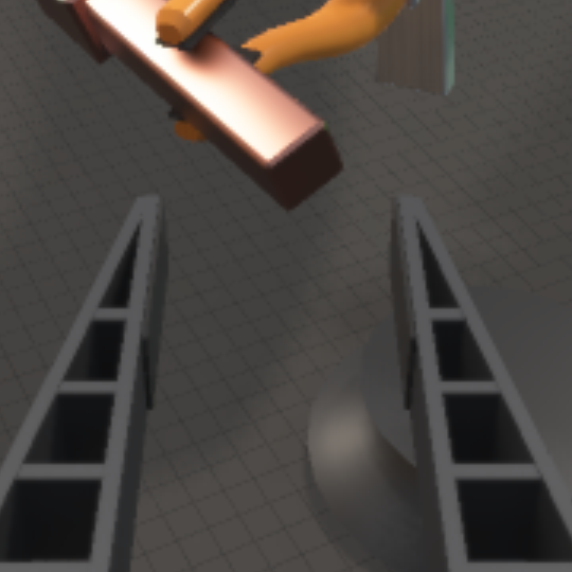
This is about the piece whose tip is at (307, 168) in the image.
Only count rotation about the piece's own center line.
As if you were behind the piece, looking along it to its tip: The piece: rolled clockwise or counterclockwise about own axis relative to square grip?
Clockwise
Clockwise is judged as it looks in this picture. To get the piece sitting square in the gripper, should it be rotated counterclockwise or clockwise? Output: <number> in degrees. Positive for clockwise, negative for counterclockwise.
15
